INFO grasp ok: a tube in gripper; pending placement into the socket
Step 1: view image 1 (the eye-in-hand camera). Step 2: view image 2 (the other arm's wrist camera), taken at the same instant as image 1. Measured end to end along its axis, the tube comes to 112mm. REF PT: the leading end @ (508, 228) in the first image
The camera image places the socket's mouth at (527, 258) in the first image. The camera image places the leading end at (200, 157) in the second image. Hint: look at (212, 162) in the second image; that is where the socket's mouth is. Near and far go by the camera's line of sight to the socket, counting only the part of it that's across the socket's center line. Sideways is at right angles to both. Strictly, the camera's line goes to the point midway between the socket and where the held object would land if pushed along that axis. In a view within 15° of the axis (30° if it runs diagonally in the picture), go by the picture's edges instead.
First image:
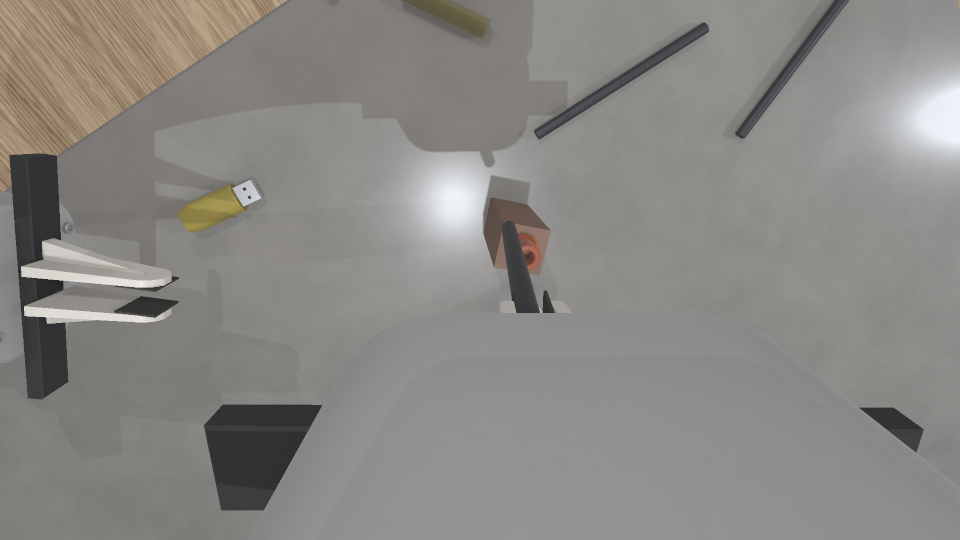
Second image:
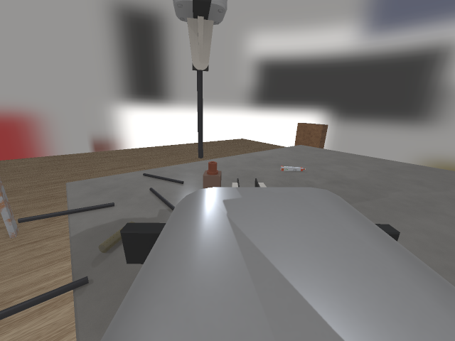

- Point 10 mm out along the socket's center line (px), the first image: (530, 264)
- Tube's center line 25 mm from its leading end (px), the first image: (511, 242)
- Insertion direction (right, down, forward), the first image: [-0.07, -0.31, 0.95]
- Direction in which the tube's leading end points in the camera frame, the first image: [0.01, -0.30, 0.95]
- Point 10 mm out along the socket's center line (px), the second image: (212, 155)
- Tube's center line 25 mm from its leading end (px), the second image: (200, 138)
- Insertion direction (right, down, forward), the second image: [-0.04, 0.95, 0.30]
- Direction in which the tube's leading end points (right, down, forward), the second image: [-0.04, 0.93, 0.38]
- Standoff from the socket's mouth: 9.5 mm
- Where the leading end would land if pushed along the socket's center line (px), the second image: (200, 164)
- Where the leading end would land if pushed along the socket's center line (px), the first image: (506, 223)
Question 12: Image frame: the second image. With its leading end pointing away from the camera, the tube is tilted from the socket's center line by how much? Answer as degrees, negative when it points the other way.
+4.4
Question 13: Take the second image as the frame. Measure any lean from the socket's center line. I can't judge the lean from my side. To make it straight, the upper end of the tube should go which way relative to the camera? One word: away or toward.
away
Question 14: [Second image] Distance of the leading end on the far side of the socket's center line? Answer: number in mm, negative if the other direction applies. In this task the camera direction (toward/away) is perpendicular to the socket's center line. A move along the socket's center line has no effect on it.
-11.1
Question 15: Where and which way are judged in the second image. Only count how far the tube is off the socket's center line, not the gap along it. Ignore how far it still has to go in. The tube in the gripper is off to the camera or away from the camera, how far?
To the camera, 11.1 mm.
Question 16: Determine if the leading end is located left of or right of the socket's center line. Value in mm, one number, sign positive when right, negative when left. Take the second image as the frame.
-15.7
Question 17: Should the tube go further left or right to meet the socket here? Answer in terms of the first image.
right
